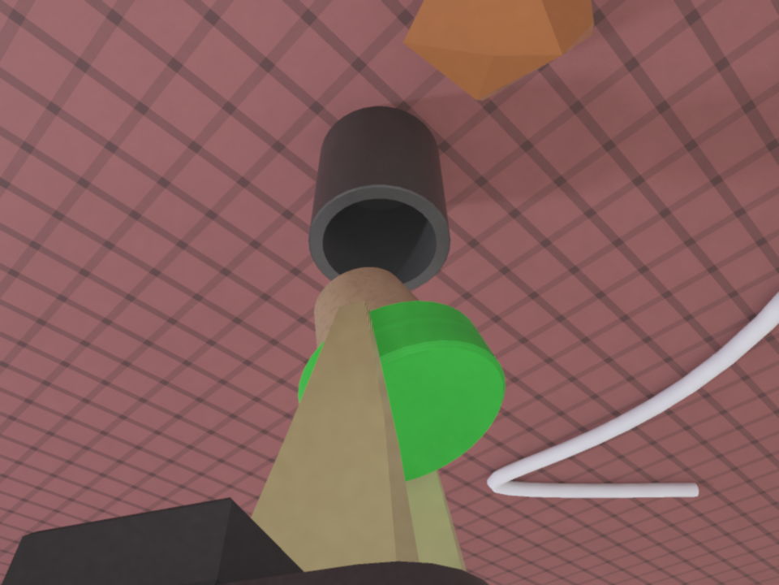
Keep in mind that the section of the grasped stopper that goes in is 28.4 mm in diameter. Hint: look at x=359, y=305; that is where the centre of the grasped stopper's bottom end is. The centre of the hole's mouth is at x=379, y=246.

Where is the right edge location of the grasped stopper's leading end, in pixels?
x=403, y=297

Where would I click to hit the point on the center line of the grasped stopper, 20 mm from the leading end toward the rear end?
x=386, y=363

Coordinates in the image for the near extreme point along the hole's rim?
x=381, y=198

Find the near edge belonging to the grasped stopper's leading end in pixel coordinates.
x=358, y=268

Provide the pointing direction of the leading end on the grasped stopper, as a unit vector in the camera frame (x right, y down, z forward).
[-0.32, -0.59, 0.74]

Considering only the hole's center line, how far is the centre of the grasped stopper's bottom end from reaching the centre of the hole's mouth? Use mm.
16.7 mm

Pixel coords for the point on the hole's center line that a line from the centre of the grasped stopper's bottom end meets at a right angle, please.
x=379, y=291

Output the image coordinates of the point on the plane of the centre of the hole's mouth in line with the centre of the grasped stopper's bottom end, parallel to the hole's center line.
x=361, y=259

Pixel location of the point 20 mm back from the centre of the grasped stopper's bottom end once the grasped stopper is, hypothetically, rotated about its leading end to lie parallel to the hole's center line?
x=357, y=372

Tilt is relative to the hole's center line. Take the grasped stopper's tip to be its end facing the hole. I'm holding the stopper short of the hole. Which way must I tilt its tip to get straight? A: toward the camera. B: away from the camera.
A

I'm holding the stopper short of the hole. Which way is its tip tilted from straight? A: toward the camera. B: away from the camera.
B

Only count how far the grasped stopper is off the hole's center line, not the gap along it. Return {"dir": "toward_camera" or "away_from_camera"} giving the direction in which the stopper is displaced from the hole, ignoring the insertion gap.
{"dir": "away_from_camera"}

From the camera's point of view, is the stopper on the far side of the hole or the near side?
The far side

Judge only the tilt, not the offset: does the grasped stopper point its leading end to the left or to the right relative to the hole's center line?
left
